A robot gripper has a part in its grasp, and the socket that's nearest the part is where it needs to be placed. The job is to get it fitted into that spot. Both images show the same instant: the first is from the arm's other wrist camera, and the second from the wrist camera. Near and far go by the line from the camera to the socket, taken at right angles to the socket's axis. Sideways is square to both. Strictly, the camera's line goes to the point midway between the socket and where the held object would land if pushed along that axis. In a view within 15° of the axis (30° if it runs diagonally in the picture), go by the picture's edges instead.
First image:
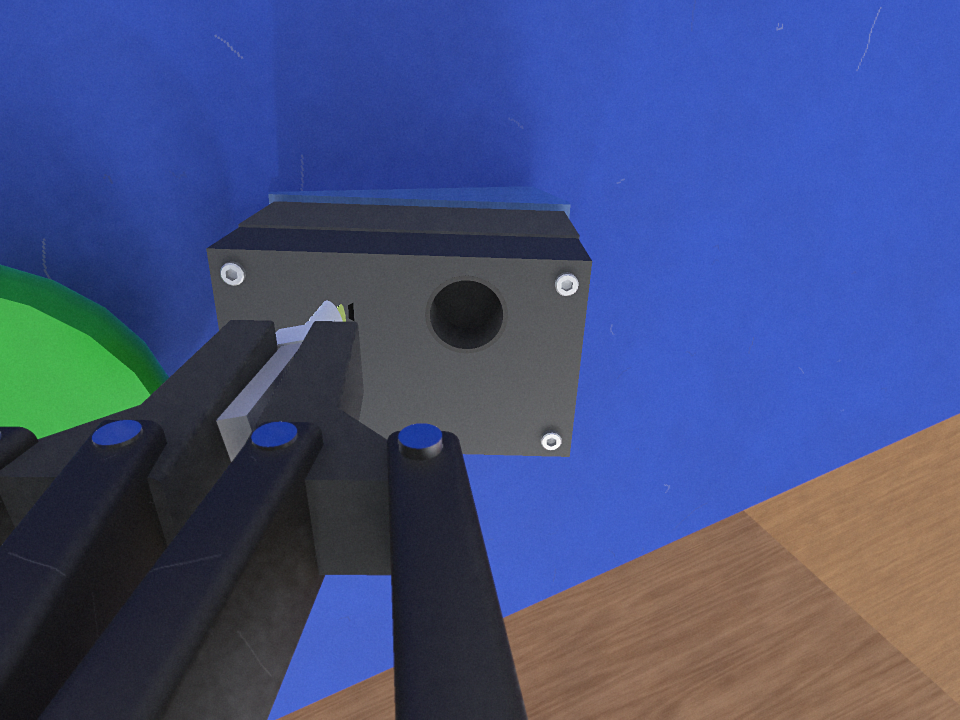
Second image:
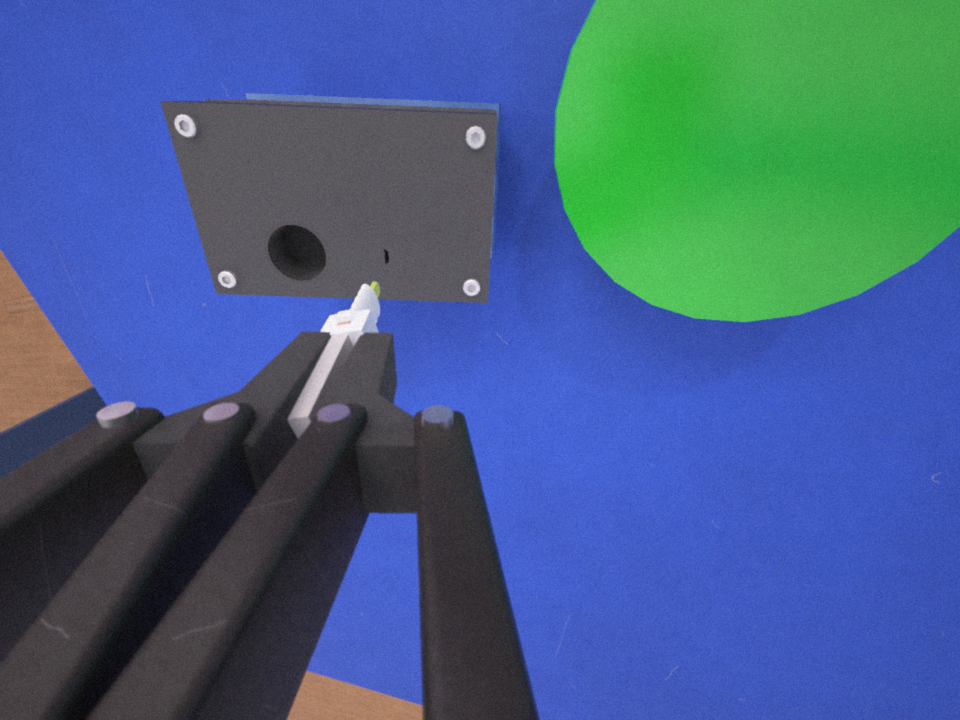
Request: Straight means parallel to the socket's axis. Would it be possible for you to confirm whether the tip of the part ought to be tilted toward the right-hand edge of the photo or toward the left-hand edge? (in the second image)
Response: It ought to be tilted toward the right-hand edge.
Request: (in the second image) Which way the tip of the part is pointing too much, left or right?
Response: It points too much to the left.
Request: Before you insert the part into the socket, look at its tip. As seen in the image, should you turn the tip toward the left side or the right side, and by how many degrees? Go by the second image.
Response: The right side, 2 degrees
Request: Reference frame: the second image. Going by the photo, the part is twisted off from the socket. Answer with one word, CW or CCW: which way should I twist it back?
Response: CW
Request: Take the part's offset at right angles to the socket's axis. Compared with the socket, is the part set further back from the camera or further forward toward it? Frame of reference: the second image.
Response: Further back
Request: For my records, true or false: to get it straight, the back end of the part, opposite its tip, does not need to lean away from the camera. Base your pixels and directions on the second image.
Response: True
